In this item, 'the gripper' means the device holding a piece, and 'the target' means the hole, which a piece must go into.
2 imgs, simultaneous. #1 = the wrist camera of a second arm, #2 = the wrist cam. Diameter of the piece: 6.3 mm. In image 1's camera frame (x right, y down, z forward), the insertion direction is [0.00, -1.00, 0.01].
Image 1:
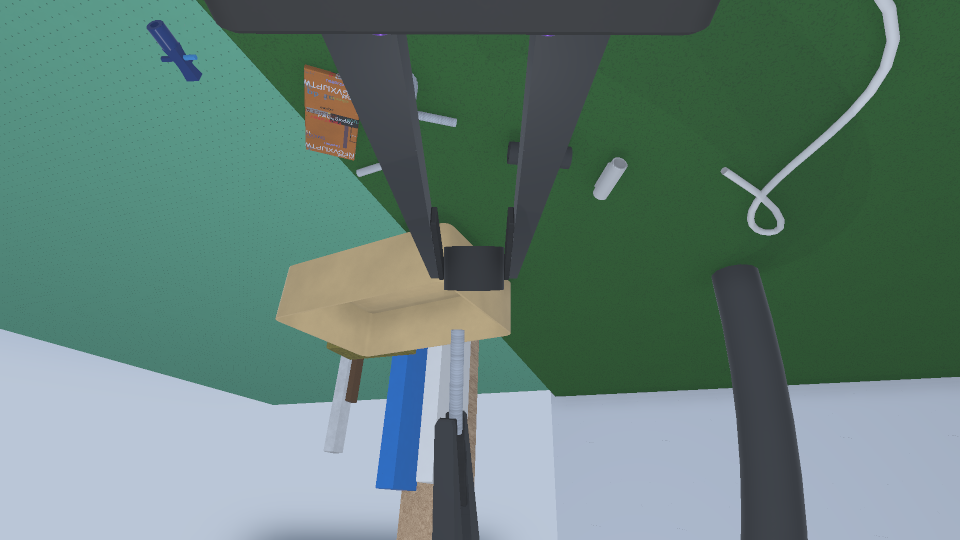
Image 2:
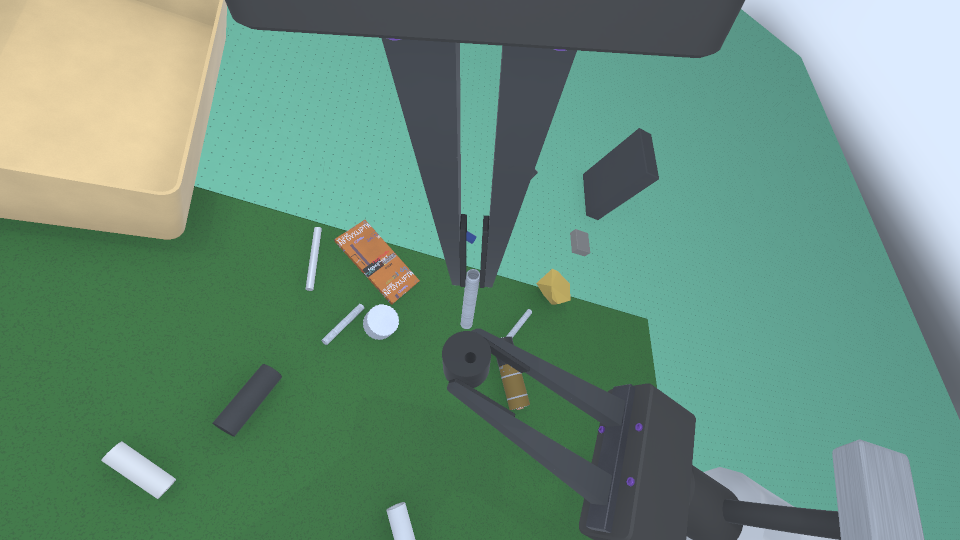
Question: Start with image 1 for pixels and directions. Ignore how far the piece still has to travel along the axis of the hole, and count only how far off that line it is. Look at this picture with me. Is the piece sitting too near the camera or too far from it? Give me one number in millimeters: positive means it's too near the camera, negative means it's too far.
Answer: -6.5 mm
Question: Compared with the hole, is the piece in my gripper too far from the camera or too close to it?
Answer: It's too far from the camera.
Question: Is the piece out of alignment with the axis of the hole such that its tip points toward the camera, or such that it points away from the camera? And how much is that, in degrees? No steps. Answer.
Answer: Away, 3°
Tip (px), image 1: (457, 330)
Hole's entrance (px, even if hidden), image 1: (477, 289)
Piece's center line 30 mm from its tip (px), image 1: (456, 395)
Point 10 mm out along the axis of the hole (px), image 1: (477, 312)
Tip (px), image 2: (466, 323)
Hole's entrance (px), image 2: (470, 357)
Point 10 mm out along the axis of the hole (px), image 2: (470, 350)
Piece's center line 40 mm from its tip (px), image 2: (472, 282)
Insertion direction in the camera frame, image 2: [-0.04, 0.58, 0.81]
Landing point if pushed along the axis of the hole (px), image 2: (466, 339)
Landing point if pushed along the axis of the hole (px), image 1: (457, 289)
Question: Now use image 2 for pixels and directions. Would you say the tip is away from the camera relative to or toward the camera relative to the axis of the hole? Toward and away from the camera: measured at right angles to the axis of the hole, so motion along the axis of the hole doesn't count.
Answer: Away
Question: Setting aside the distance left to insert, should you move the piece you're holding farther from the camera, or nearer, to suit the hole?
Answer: Nearer
